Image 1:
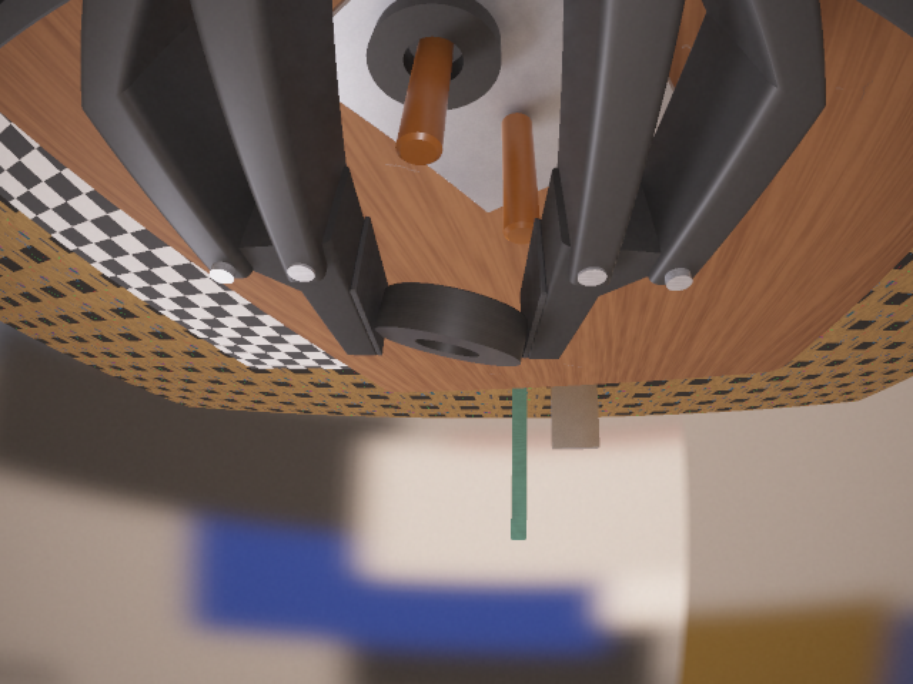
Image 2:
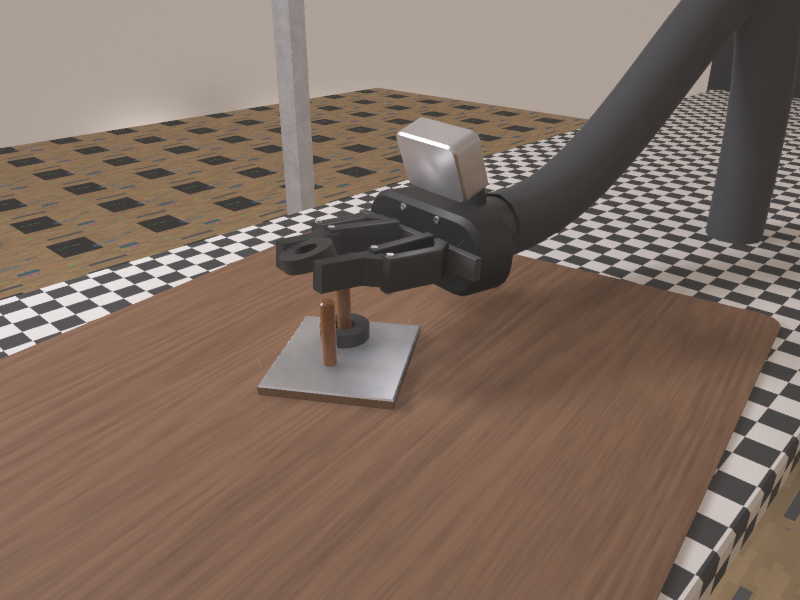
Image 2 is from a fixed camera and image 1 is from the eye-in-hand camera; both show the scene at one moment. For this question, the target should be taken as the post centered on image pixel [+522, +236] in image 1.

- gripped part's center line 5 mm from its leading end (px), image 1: (451, 329)
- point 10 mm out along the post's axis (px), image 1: (523, 271)

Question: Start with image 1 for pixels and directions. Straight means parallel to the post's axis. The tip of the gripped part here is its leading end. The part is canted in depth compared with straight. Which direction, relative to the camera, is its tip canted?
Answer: Toward the camera
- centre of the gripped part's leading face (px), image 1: (456, 308)
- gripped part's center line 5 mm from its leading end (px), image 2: (307, 255)
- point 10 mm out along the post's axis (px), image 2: (326, 286)
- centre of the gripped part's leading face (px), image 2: (310, 263)
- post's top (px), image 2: (326, 301)
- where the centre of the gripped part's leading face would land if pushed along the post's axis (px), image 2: (312, 293)

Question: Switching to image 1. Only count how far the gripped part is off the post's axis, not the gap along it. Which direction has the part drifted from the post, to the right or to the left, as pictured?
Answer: It has drifted to the left.

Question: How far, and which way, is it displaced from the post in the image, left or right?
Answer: 15.1 mm left
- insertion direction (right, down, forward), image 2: [0.00, 0.90, 0.43]
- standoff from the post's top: 20.0 mm
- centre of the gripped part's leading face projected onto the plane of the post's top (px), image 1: (460, 234)

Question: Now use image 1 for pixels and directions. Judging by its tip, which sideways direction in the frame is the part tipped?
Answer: Right

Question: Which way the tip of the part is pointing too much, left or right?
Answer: It points too much to the right.

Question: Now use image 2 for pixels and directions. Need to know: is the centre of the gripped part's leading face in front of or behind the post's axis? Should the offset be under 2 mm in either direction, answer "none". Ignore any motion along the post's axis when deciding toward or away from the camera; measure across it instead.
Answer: behind

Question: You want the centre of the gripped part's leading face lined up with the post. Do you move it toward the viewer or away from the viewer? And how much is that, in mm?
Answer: toward, 12.6 mm
